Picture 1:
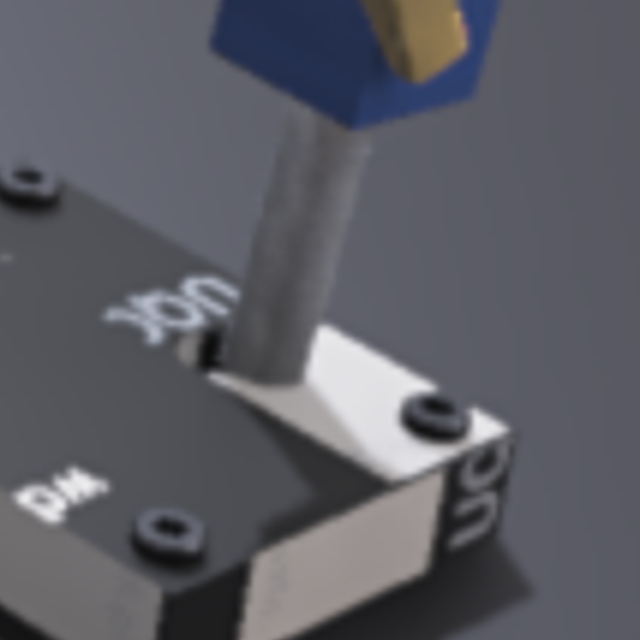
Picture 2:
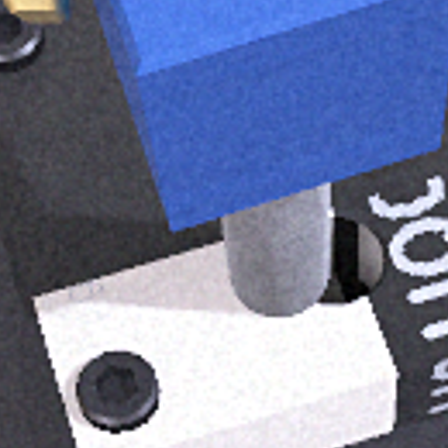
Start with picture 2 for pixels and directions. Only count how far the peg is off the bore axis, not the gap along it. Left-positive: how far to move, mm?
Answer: -4.5 mm

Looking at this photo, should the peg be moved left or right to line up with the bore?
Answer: It should be moved right.

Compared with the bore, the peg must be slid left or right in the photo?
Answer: Right

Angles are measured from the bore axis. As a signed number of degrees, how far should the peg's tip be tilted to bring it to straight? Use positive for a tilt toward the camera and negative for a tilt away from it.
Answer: +6°

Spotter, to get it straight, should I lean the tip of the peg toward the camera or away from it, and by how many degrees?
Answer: Toward the camera, 6°

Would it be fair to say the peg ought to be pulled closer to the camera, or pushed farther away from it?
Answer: pushed
